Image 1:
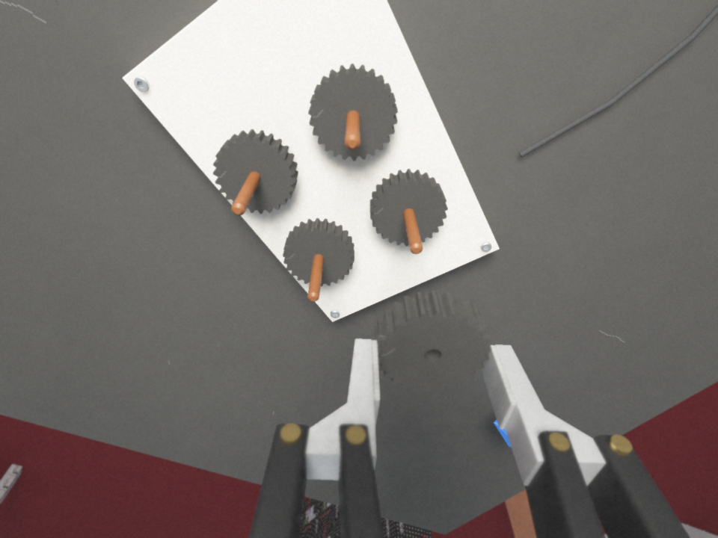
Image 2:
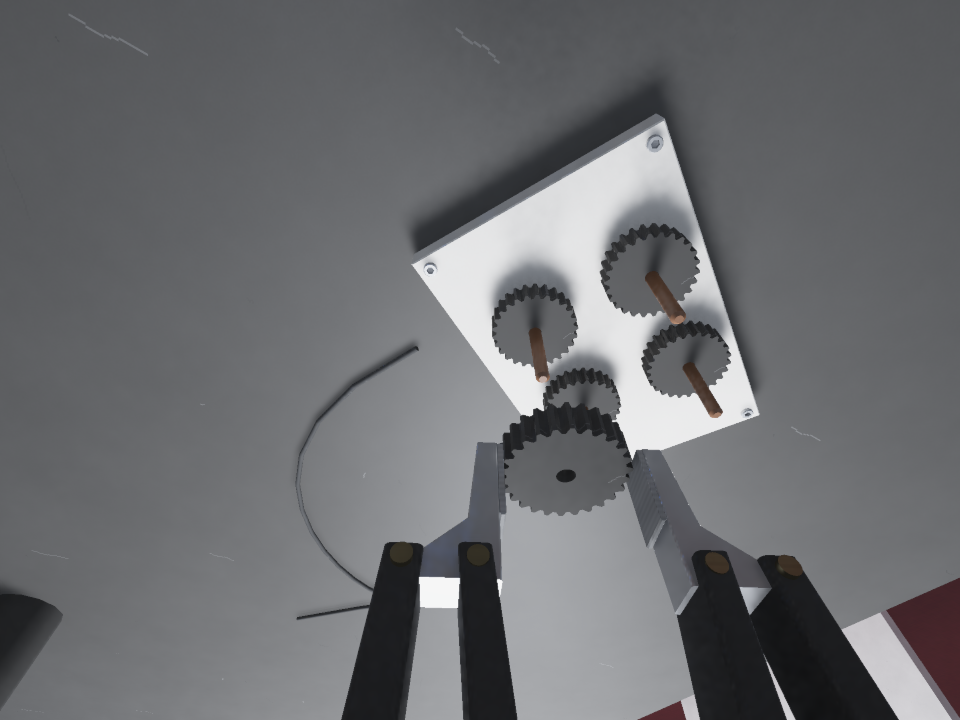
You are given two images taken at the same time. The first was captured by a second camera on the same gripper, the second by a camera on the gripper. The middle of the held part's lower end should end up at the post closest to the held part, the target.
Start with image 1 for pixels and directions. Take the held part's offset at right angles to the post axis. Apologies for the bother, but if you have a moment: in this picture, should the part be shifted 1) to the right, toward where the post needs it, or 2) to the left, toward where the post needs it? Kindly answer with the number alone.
1
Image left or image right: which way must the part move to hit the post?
Image right
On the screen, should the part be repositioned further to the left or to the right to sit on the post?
It should be repositioned further to the right.
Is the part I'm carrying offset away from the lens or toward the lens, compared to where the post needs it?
It's offset away from the lens.
